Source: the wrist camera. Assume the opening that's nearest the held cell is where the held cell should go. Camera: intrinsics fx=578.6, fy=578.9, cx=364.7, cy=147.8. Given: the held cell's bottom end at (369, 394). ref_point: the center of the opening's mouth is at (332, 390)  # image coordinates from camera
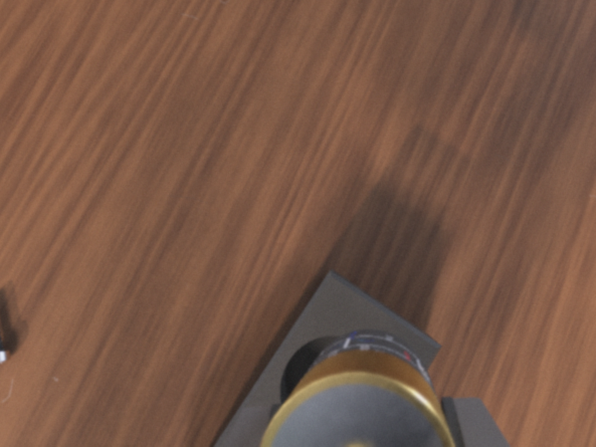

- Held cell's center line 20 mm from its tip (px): (366, 414)
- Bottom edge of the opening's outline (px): (331, 446)
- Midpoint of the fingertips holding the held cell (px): (362, 414)
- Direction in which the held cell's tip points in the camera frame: [0.04, 0.19, 0.98]
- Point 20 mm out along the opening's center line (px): (331, 404)
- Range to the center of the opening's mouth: 21.3 cm
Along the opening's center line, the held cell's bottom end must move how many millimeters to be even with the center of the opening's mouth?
Hard to tell from nearly end-on: probably 29 to 51 mm. A look from the side would settle it.
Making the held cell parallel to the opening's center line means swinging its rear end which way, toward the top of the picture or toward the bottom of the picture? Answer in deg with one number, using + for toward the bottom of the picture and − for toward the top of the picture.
-0.2
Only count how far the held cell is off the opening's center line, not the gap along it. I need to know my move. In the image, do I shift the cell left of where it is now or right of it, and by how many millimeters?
Left of it, 10.3 mm
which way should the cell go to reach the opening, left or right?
left
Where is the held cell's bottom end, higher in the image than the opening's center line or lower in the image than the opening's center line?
Higher
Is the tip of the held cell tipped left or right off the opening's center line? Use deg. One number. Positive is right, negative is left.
4.6
